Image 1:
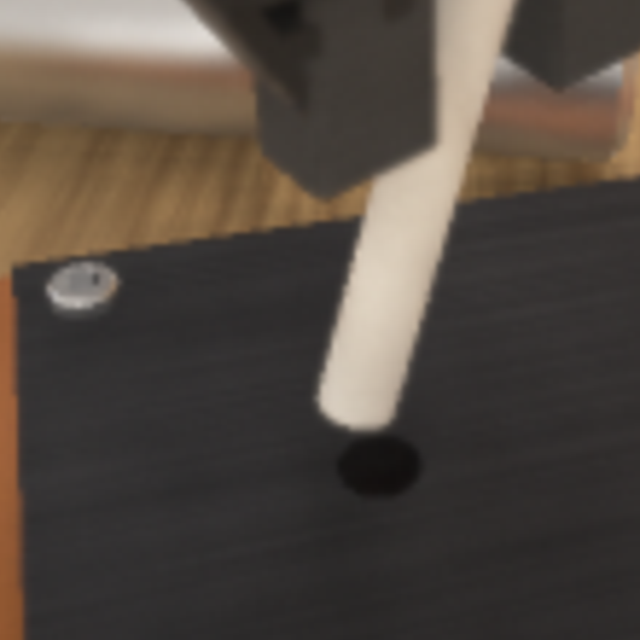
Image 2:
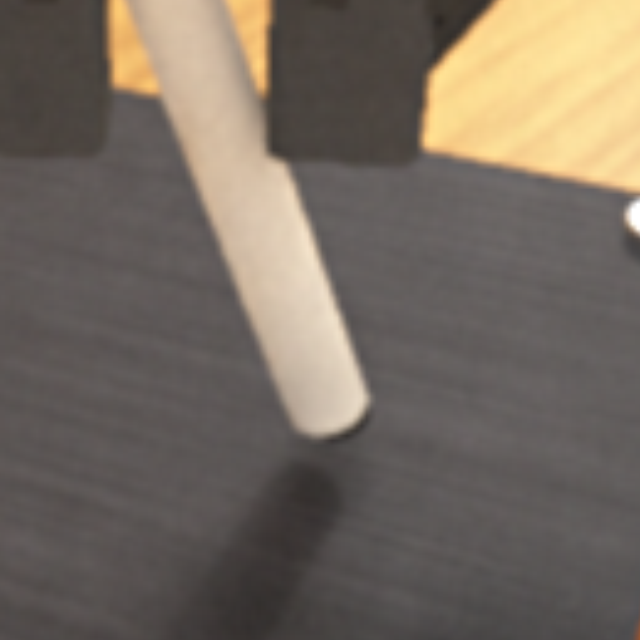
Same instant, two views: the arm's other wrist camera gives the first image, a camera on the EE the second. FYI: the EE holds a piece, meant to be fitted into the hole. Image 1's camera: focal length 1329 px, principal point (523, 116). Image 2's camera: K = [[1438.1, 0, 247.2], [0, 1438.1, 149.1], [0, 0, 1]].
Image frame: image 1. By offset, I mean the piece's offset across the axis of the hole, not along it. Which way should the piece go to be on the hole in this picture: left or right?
right

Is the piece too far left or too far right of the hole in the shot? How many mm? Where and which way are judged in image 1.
Left, 1.7 mm

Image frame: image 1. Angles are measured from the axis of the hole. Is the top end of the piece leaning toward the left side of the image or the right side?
Right side

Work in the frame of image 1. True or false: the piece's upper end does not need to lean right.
true

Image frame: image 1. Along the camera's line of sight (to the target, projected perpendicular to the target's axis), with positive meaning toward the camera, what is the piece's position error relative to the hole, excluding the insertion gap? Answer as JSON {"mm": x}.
{"mm": -2.7}

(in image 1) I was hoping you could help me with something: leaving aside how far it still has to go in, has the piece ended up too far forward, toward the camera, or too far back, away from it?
back

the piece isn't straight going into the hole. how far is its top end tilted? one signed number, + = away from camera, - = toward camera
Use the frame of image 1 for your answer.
+8°

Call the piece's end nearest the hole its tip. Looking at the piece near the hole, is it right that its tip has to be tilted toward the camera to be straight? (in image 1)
No
